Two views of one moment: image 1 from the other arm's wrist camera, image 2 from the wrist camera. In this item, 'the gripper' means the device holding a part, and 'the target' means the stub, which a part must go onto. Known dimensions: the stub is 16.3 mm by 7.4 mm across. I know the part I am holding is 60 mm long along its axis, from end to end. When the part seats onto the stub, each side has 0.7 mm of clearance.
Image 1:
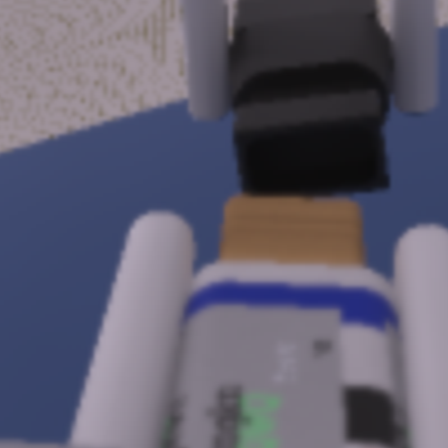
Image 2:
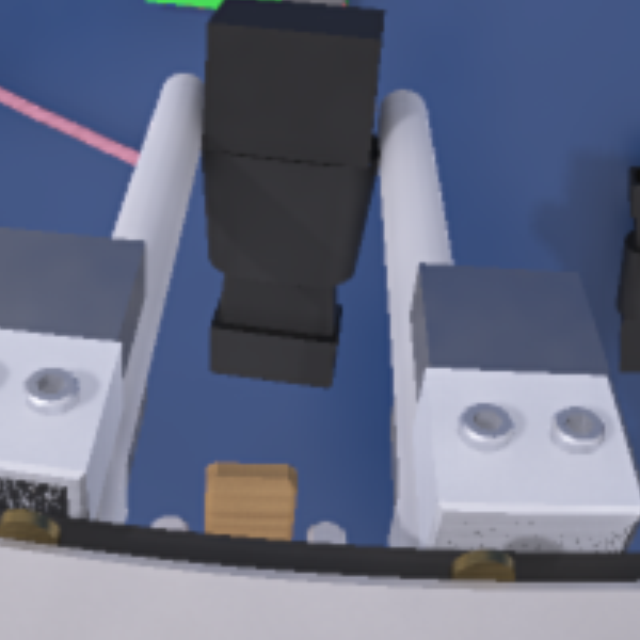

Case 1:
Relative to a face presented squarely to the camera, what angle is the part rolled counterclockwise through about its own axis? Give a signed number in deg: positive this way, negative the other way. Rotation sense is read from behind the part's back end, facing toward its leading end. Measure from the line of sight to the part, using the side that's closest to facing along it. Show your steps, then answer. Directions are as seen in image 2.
Across its leading end, its midline runs from [214, 353] to [334, 369]
Square to the camera, that would run from [213, 356] to [335, 366]
So it's rolled about 5° clockwise
So: -5

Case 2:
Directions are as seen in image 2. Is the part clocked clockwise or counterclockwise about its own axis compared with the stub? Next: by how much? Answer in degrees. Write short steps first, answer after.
Across its leading end, its midline runs from [214, 353] to [334, 369]
Matched to the stub, that would run from [213, 359] to [335, 363]
So it's rolled about 10° clockwise
So: 10 deg clockwise

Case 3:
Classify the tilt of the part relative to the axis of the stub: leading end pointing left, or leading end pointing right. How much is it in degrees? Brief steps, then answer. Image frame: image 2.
Leading end at [274, 361]
50 mm back along its center line: [295, 80]
If it were straight, that would be at [295, 79]
The difference has a component of 0.3 px right
At about 6.91 px/mm, that's 0.3 / 6.91 = 0.0 mm
Its back end leans asin(0.0 / 50) = 0° that way
So: 0 deg

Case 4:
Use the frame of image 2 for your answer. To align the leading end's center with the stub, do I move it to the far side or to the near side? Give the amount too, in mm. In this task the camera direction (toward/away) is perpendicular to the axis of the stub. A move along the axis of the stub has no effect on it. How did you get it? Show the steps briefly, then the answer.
Image 2: leading end at [274, 361], stub at [252, 470]
Image 1: leading end at [311, 160], stub at [292, 219]
Let g be the gap along the axis, d the offset away from image 2's camera, and s the offset to the right in image 2
s ≈ 2.3 mm
In image 2 it looks 18.5 mm out along the axis: 0.74 g + 0.67 d - 0.01 s = 18.5
In image 1 it looks 8.0 mm out along the axis: 0.42 g - 0.9 d + 0.04 s = 8.0
Solving: g = 23.2 mm, d = 2.0 mm
So: 2.0 mm to the near side

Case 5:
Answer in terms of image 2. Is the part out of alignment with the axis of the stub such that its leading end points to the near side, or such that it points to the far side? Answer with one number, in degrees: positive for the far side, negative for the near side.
0

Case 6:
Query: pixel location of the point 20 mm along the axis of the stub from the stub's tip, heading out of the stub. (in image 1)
[293, 156]

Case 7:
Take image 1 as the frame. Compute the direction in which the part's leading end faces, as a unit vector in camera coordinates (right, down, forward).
[-0.05, 0.46, -0.89]

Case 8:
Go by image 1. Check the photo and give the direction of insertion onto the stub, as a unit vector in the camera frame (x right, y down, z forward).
[-0.05, 0.45, -0.89]

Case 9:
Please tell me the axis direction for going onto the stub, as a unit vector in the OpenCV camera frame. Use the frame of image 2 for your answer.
[-0.04, 0.92, 0.39]

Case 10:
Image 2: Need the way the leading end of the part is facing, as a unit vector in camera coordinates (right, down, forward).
[-0.04, 0.92, 0.40]

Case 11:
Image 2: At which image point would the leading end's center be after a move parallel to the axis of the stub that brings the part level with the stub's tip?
[266, 463]

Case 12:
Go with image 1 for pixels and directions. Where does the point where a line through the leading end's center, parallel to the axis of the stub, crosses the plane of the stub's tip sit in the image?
[312, 234]
